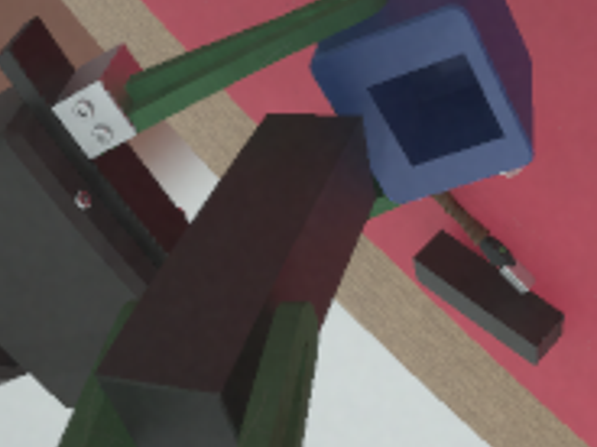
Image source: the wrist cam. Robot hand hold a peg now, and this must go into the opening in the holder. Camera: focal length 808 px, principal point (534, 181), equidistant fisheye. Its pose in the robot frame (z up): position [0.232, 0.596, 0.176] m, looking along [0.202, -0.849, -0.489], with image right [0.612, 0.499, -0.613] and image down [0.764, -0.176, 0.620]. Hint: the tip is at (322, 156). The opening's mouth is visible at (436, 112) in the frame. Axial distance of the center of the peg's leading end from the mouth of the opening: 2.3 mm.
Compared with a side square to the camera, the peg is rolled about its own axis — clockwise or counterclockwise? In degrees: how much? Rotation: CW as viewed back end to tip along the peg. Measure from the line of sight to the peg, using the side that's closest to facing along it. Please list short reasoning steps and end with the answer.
Across its tip, its midline runs from (278, 154) to (367, 158)
Square to the camera, that would run from (281, 132) to (363, 180)
So it's rolled about 34° counterclockwise
So: 34° counterclockwise

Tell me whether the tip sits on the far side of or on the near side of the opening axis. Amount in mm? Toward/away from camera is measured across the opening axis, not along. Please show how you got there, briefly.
Tip at (322, 156), opening at (436, 112)
Gap along the axis ≈ 2.3 mm
Pushed straight in, it lands at (324, 150)
Its miss has a component of 62.4 px to the far side
Scale that way ≈ 3.44 px/mm
Offset = 62.4 / 3.44 = 18.1 mm
So: 18.1 mm to the far side

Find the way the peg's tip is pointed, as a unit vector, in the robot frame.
[-0.21, -0.54, -0.81]

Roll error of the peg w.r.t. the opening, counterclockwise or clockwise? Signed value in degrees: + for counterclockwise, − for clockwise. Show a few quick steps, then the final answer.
Across its tip, its midline runs from (278, 154) to (367, 158)
Matched to the opening, that would run from (284, 167) to (363, 144)
So it's rolled about 19° clockwise
So: -19

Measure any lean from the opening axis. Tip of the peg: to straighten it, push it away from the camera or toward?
Toward

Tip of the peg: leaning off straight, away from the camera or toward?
Away

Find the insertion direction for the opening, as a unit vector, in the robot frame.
[-0.33, -0.56, -0.76]

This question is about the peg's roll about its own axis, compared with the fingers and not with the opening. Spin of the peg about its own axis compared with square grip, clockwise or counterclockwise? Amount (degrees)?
0°
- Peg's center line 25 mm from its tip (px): (287, 219)
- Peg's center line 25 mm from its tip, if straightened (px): (301, 226)
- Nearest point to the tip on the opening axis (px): (435, 118)
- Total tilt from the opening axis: 8°
